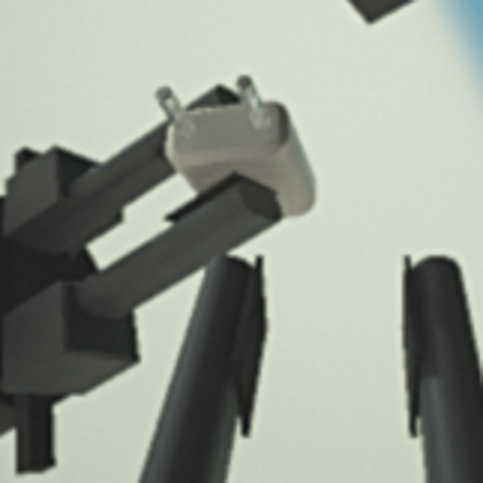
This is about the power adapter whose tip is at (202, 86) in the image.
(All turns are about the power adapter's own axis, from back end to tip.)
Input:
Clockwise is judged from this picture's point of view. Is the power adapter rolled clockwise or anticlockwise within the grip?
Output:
Clockwise

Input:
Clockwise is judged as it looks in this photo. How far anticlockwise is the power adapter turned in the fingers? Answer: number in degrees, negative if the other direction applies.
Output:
-14

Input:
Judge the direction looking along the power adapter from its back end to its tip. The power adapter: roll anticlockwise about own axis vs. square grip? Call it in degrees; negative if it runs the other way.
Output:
14

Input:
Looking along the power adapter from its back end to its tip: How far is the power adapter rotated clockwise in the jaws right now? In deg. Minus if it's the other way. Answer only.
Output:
-14
